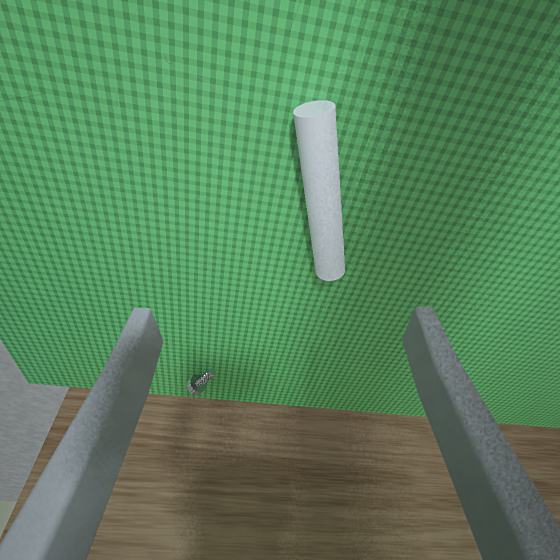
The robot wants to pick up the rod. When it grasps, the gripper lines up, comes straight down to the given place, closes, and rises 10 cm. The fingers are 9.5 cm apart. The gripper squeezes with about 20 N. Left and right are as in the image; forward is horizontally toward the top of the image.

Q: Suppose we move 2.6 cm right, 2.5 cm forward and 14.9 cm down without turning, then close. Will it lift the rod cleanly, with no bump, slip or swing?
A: Yes

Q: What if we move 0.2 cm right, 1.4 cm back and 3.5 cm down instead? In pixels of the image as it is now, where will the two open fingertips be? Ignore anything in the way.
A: [186, 285] and [385, 284]

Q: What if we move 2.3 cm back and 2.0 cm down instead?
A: [180, 321] and [384, 320]

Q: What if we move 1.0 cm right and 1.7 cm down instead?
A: [191, 293] and [420, 292]
